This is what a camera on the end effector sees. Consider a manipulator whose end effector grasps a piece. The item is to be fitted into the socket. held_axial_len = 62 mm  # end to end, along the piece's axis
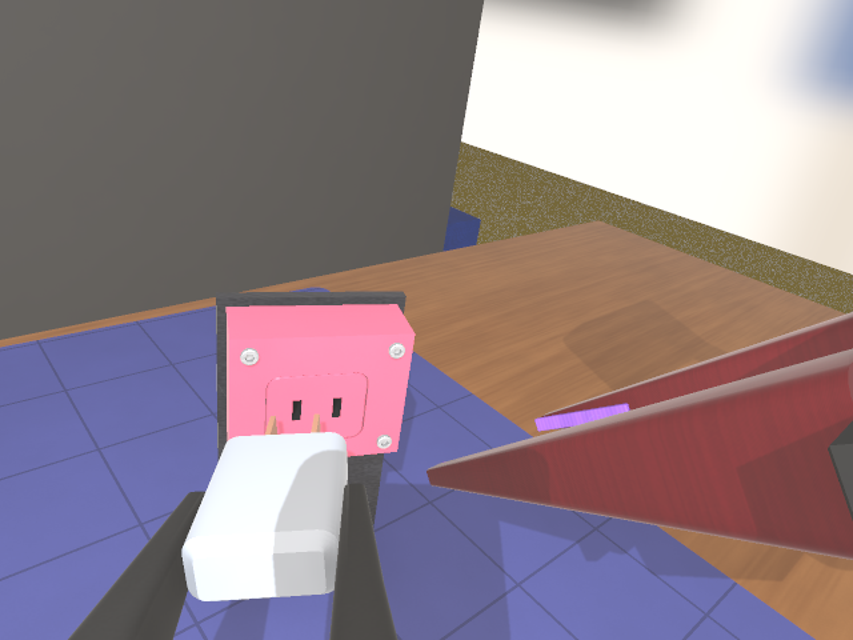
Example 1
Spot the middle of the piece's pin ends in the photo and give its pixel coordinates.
(296, 423)
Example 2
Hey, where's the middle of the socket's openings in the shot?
(317, 409)
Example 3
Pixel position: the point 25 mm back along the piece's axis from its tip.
(284, 471)
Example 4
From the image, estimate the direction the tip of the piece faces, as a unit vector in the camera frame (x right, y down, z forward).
[-0.08, -0.34, 0.94]
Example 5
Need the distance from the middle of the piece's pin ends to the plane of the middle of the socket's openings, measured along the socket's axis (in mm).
10.3
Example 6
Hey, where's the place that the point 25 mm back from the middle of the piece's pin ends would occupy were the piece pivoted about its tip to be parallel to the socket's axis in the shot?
(309, 481)
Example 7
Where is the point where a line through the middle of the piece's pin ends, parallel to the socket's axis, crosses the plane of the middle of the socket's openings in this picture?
(291, 403)
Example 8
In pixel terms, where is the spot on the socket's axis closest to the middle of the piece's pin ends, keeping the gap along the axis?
(322, 428)
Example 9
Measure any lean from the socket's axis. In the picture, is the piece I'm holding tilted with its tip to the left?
No
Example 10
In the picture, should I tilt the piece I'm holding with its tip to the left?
Yes
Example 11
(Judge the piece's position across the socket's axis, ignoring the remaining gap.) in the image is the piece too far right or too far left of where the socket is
too far left
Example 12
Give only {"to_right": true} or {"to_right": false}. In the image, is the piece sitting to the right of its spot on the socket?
{"to_right": false}
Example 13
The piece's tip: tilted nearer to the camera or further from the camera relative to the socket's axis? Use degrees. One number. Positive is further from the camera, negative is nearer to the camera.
11
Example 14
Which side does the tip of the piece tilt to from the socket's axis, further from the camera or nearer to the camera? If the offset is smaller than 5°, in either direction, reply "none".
Further
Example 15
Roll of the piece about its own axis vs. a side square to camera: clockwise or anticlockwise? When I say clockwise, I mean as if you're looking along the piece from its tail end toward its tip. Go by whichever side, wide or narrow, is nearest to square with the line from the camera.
Anticlockwise
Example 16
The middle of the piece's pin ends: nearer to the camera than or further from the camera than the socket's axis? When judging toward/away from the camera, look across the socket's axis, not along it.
Nearer
